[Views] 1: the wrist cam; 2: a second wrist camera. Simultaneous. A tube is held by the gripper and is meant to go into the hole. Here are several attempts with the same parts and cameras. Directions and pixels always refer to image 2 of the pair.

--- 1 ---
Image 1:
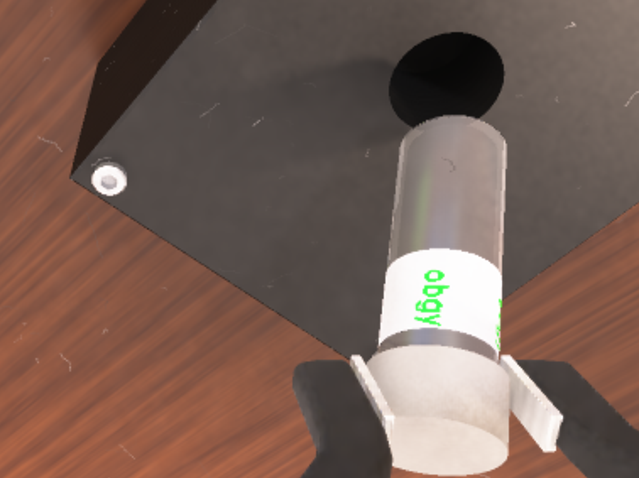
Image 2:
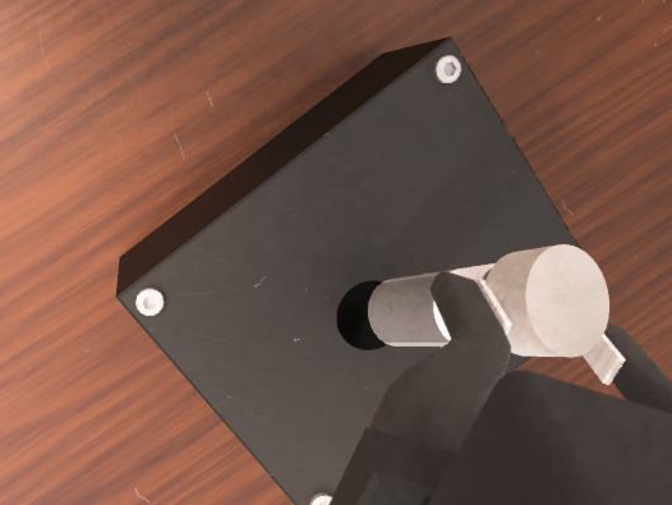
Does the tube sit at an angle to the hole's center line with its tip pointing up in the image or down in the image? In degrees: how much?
Down, 17°
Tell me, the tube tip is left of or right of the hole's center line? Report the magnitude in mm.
Right, 1 mm
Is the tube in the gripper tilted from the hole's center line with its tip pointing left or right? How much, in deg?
Left, 14°

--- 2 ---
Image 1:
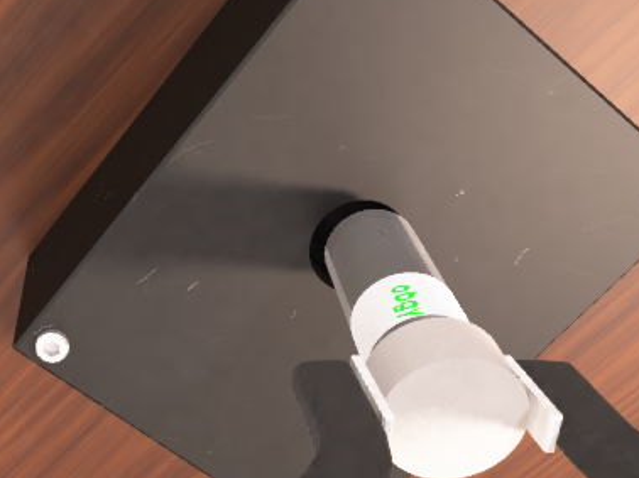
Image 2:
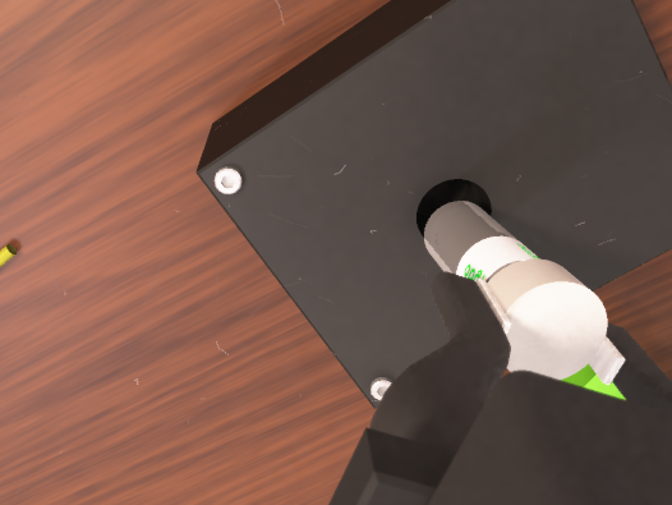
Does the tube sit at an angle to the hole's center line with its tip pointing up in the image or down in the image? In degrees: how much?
Down, 3°
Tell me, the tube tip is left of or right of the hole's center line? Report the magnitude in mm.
Left, 1 mm
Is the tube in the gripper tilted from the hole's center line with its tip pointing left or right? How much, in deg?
Left, 4°

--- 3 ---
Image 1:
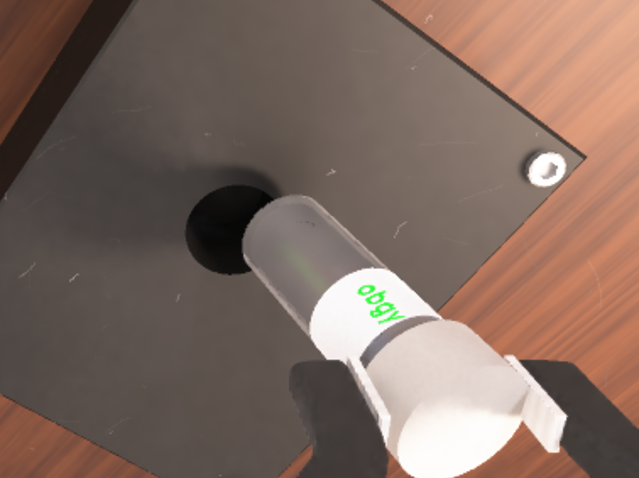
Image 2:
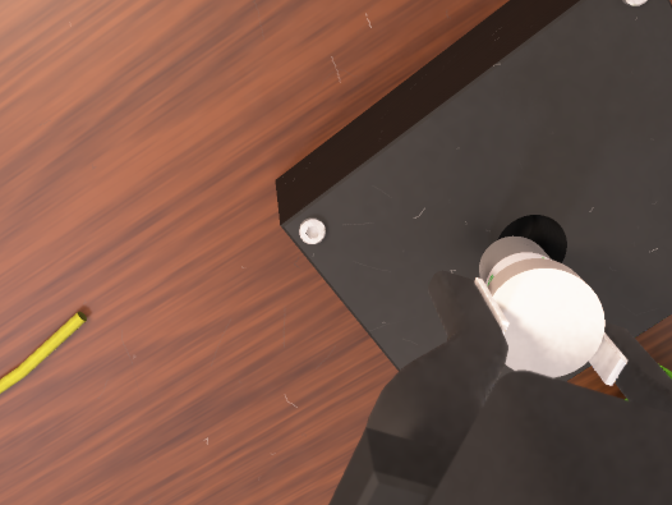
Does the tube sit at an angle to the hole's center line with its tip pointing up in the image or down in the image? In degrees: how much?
Down, 9°
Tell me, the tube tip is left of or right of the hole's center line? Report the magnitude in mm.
Left, 7 mm
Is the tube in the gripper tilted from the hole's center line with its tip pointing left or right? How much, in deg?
Right, 14°

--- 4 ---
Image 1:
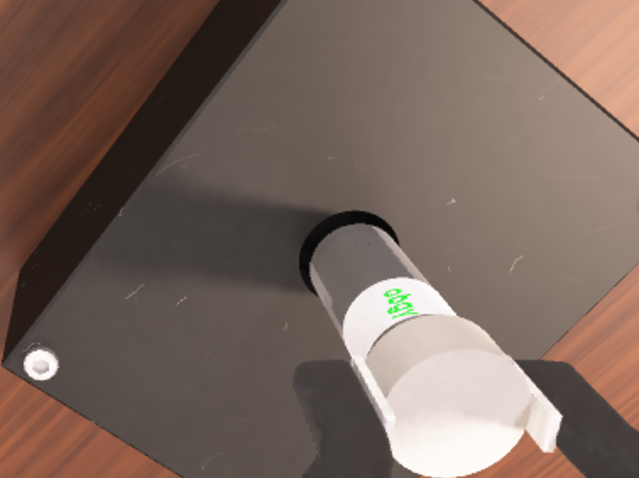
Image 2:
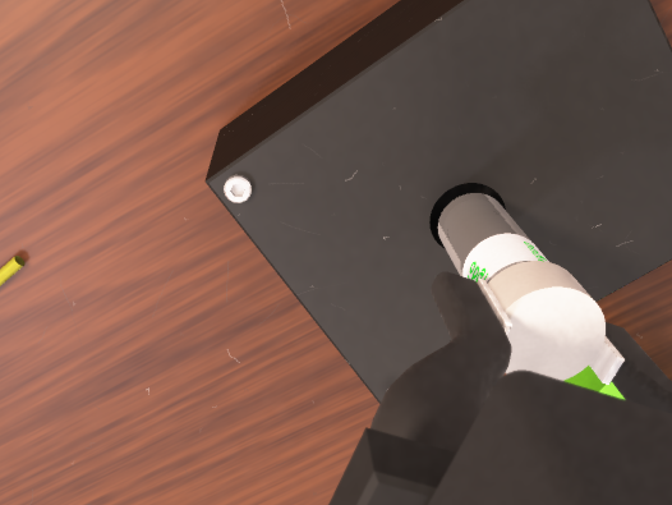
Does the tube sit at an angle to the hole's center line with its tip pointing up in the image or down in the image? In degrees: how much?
0°
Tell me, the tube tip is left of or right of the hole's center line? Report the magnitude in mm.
0 mm
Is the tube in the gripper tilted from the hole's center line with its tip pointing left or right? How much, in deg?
0°
